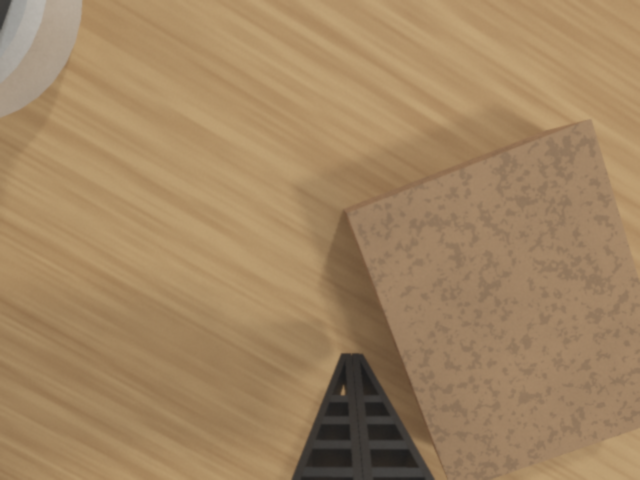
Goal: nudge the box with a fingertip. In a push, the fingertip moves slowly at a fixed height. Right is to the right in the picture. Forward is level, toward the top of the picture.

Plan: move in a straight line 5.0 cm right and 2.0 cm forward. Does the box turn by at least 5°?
No

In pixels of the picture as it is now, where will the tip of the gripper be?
(500, 307)

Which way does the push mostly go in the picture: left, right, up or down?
right
